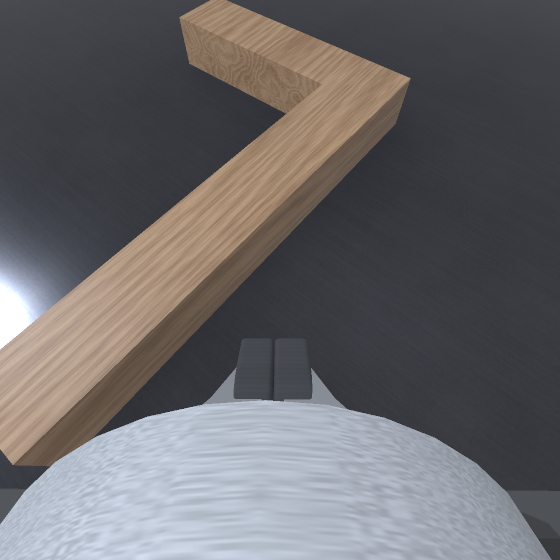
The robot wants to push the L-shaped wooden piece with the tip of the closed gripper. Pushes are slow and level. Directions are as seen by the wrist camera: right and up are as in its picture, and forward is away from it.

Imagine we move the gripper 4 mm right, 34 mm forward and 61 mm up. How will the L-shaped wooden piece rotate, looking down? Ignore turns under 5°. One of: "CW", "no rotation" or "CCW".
no rotation

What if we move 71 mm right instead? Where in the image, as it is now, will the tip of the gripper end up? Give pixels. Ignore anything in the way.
(549, 359)
